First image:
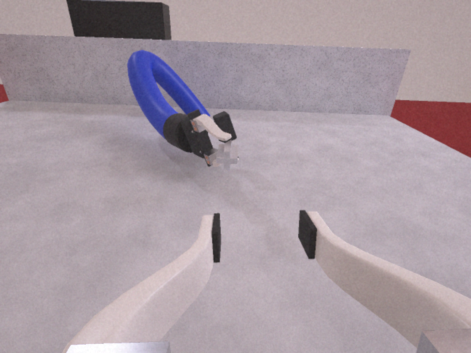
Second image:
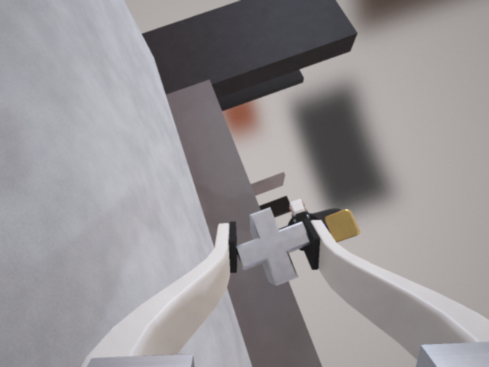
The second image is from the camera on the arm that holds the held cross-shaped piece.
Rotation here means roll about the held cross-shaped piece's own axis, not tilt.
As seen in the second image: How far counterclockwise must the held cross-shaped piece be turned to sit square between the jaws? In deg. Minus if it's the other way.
-18

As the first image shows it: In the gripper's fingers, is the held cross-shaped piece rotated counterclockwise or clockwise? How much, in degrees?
18° clockwise

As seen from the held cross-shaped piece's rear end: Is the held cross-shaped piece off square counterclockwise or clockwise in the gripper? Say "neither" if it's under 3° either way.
Counterclockwise
